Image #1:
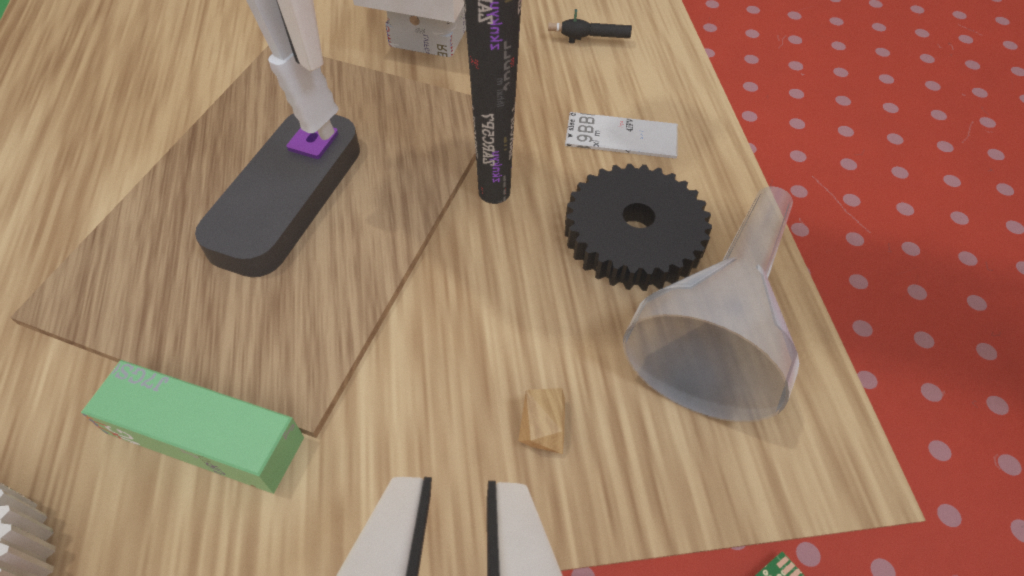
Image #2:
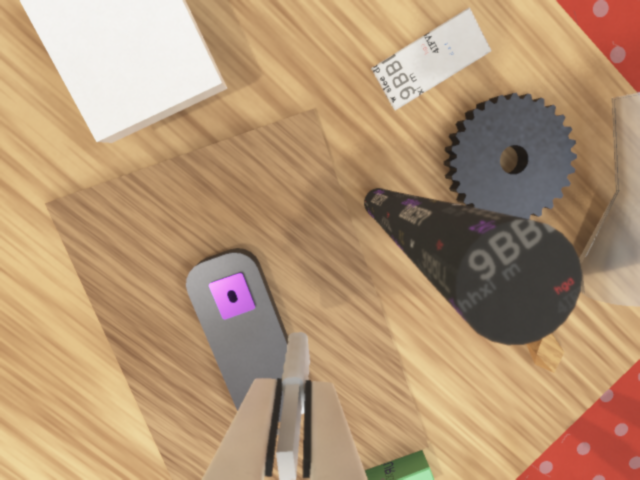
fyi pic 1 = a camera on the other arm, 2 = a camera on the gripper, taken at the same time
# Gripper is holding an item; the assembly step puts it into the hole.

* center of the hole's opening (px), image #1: (312, 137)
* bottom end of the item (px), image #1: (327, 134)
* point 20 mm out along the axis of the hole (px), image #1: (299, 94)
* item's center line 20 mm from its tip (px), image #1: (305, 87)
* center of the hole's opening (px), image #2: (232, 296)
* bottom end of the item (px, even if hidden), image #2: (300, 339)
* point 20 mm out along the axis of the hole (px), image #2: (224, 312)
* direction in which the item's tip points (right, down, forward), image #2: [-0.01, -0.29, 0.96]
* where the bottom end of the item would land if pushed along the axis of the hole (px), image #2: (300, 317)
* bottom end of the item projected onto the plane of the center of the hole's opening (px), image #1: (341, 185)
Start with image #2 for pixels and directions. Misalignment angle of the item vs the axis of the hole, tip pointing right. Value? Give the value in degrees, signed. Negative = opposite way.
2
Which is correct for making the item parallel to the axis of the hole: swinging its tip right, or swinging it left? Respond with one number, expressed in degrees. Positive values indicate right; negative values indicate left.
-2
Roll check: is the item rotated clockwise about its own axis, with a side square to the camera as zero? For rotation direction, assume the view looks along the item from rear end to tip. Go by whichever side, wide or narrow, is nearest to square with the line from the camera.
no
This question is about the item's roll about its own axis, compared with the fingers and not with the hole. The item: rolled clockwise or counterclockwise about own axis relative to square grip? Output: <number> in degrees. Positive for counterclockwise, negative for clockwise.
9
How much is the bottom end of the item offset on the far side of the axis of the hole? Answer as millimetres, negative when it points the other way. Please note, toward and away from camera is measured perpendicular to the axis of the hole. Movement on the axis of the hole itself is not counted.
3.2
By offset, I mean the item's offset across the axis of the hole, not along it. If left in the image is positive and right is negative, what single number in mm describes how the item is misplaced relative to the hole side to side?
-27.7 mm
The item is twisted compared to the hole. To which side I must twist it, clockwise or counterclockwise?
Counterclockwise
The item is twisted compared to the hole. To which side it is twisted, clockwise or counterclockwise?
Clockwise
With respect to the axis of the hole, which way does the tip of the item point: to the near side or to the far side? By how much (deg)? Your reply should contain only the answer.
7° to the near side
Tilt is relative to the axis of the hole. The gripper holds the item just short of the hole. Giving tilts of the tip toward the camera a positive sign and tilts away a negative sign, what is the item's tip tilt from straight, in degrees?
+7°
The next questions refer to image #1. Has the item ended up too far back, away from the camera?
No
